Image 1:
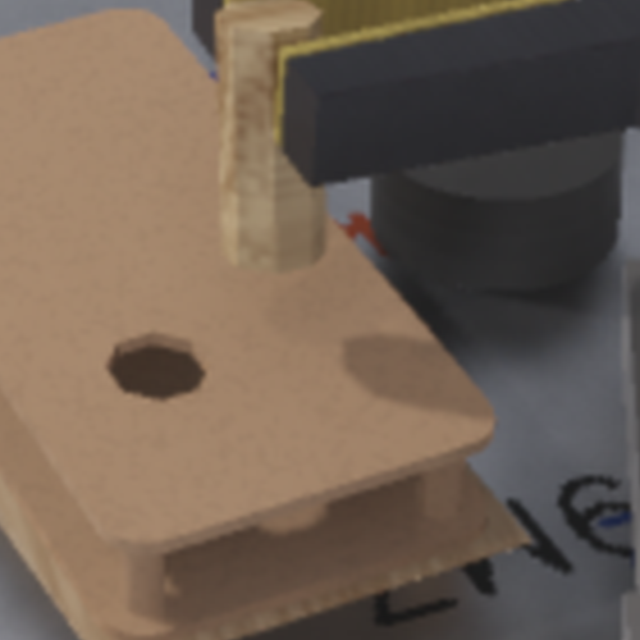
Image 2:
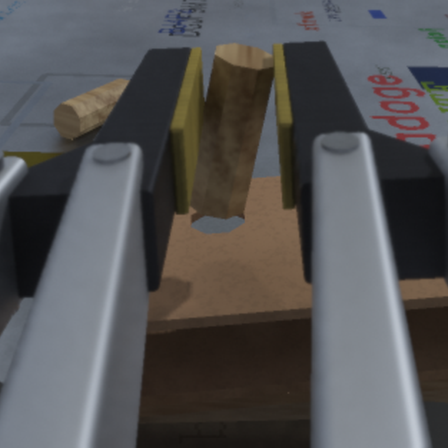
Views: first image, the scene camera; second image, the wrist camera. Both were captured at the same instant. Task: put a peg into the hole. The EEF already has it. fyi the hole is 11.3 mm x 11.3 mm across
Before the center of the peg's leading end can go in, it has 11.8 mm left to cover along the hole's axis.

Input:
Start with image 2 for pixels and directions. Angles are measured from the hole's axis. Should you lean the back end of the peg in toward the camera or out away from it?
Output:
away

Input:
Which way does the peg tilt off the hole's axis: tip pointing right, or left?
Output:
left

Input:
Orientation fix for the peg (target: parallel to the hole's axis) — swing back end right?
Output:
no

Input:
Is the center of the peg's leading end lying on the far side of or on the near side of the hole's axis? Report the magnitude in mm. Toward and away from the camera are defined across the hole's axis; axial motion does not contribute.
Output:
near side, 14.8 mm

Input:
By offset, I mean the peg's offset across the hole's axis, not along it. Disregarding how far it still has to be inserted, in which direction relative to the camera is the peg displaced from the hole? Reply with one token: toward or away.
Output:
toward
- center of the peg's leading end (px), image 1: (274, 252)
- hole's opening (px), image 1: (157, 366)
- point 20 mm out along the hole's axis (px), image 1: (160, 228)
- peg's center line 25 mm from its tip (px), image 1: (269, 48)
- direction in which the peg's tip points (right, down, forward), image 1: [0.05, 0.96, 0.27]
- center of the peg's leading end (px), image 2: (215, 200)
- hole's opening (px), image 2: (217, 218)
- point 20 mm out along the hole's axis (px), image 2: (212, 127)
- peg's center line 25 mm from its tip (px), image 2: (241, 77)
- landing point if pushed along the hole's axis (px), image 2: (218, 258)
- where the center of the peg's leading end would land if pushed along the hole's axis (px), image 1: (271, 331)

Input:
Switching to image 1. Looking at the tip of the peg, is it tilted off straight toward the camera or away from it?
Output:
Toward

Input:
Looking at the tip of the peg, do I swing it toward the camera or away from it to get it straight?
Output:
Away
